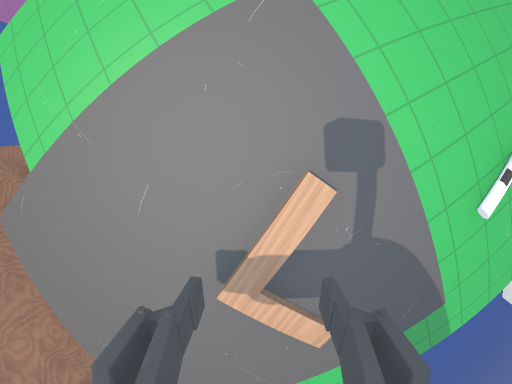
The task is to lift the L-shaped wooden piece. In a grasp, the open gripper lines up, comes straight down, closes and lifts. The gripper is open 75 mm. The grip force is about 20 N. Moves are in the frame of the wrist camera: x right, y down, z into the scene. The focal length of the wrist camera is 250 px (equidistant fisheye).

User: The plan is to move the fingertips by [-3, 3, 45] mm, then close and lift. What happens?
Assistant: It's held firmly, and lifts cleanly.

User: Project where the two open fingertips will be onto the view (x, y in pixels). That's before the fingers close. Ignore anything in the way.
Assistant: [211, 274] and [303, 275]

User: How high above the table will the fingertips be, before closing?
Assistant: 8 mm
